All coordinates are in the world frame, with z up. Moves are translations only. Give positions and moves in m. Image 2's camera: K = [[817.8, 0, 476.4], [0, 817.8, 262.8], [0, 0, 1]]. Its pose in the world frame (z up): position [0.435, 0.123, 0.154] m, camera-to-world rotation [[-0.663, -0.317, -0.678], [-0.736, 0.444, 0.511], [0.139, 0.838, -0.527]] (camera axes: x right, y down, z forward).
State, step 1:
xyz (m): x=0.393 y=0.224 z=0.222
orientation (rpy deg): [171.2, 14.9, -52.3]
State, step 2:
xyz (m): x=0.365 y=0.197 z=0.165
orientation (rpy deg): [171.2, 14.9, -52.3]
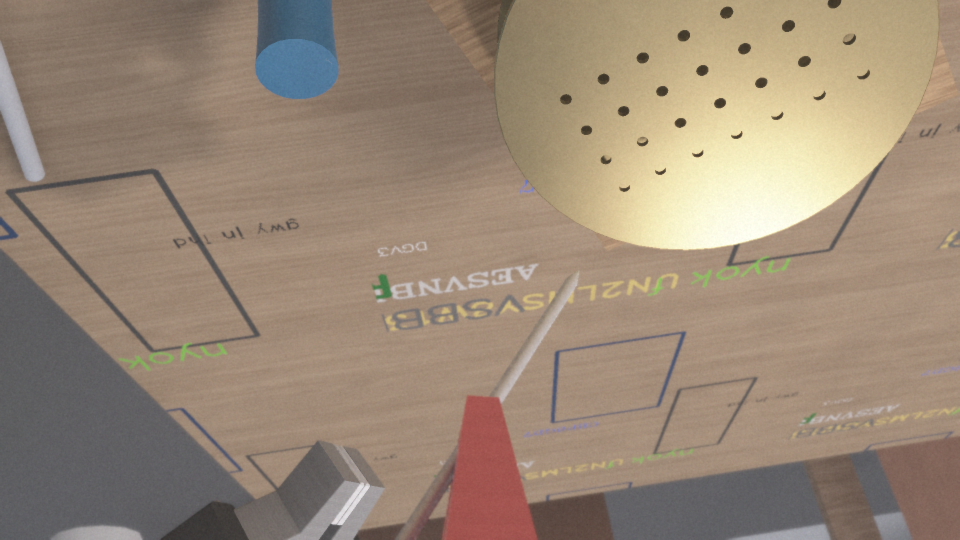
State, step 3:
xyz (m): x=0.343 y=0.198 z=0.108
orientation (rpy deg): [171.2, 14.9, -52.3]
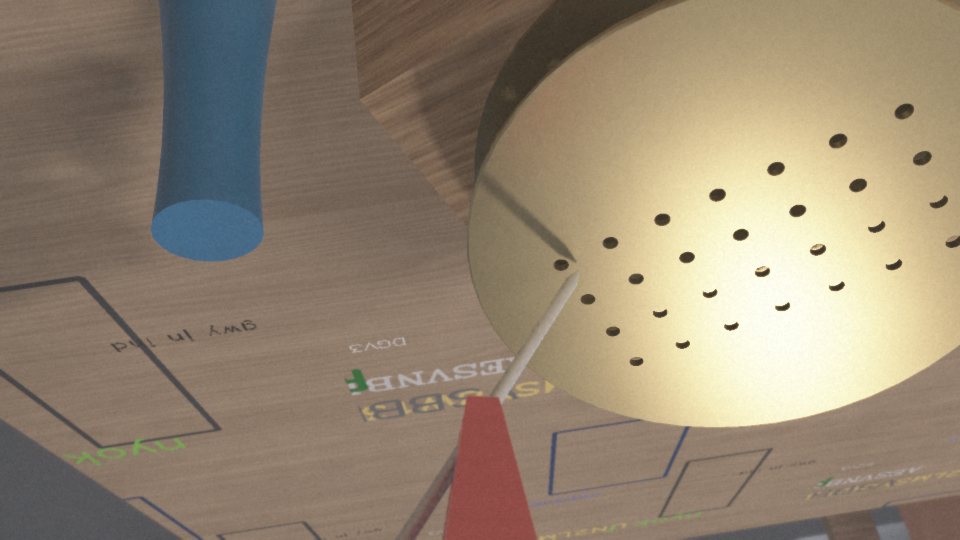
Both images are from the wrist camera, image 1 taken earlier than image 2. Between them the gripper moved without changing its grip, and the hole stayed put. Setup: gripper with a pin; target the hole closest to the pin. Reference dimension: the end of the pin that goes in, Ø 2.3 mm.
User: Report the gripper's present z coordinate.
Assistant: 0.108
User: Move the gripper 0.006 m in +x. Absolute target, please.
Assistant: x=0.349 y=0.198 z=0.108
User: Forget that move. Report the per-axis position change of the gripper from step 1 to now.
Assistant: x=-0.050 y=-0.026 z=-0.114
